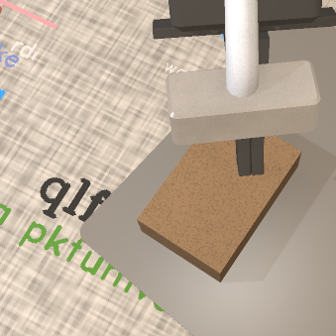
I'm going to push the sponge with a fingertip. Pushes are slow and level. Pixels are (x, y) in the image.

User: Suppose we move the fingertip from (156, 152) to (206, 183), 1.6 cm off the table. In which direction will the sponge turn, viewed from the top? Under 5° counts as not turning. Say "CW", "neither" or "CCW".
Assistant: neither
